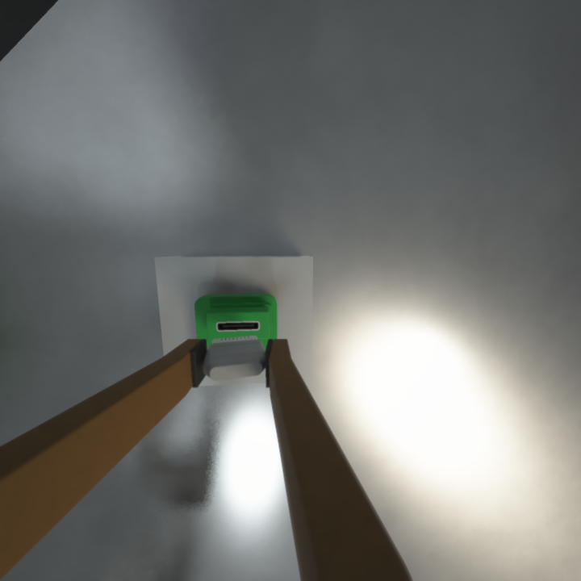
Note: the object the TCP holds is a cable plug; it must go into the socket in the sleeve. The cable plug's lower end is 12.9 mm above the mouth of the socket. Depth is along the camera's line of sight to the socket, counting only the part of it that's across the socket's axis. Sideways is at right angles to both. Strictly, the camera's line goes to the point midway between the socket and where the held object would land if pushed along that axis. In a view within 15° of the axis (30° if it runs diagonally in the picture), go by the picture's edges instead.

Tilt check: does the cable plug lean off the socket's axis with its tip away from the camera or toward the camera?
away
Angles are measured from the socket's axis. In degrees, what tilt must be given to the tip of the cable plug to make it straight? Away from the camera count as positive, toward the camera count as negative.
-4°
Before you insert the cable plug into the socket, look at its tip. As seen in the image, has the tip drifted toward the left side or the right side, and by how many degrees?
The left side, 8 degrees
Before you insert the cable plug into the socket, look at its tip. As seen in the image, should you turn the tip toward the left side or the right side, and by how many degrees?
The right side, 8 degrees
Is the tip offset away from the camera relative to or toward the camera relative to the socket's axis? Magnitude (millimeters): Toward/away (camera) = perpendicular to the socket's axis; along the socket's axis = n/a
away, 4.2 mm
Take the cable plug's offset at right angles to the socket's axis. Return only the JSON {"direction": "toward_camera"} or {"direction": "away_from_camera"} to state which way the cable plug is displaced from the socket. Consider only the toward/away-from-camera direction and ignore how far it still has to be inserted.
{"direction": "away_from_camera"}
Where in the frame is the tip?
[235, 340]
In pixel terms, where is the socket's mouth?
[238, 326]
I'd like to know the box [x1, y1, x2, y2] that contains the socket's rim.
[217, 322, 258, 330]
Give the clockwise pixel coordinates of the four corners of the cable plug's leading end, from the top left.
[212, 338], [256, 335], [256, 341], [213, 345]
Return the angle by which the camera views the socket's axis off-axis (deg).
19°
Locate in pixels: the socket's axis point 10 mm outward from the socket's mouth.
[236, 331]
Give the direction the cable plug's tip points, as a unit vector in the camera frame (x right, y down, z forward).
[-0.24, -0.16, 0.96]
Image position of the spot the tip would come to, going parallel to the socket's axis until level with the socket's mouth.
[238, 332]
